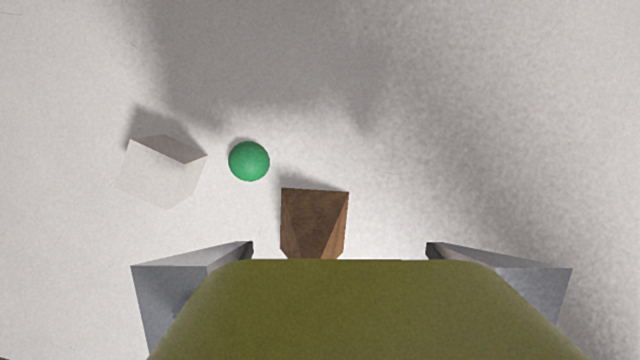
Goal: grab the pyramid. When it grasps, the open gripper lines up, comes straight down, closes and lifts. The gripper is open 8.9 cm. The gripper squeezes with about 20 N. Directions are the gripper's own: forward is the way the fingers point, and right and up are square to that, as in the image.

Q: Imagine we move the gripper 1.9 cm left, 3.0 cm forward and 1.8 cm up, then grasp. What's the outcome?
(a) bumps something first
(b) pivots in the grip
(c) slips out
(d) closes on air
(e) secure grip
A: d

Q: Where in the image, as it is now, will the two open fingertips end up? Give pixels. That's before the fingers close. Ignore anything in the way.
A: (233, 195) and (378, 196)
